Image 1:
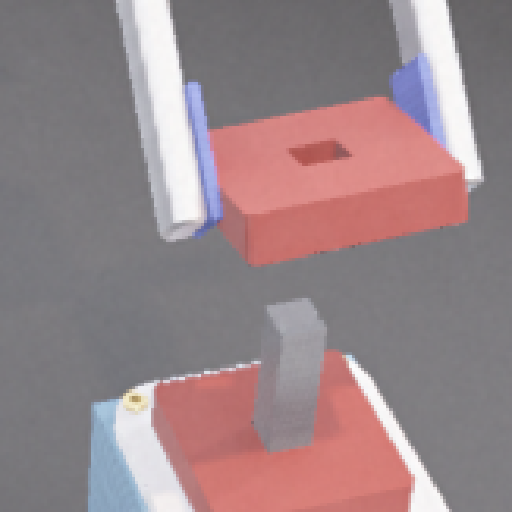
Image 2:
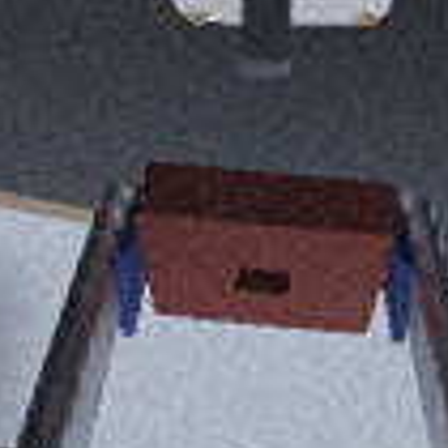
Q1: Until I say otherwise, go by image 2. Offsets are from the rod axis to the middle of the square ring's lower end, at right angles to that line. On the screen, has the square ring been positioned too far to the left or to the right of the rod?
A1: It has been positioned too far to the right.
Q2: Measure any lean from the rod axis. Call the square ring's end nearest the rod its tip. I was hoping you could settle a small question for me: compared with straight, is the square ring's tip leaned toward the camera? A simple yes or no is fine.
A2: No
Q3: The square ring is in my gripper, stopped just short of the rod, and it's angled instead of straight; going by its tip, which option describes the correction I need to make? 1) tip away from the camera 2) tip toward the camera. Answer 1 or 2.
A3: 2
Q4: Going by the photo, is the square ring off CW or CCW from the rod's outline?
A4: It's off 3° CW.
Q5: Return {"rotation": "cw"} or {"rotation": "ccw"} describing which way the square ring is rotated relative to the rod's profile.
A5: {"rotation": "cw"}
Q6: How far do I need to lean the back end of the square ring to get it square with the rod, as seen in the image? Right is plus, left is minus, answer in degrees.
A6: 4°
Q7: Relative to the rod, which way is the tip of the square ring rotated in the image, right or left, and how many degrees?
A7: Right, 4 degrees
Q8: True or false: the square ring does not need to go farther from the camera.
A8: True
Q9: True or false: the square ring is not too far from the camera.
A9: False
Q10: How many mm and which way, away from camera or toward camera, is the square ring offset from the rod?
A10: 3.7 mm away from the camera.
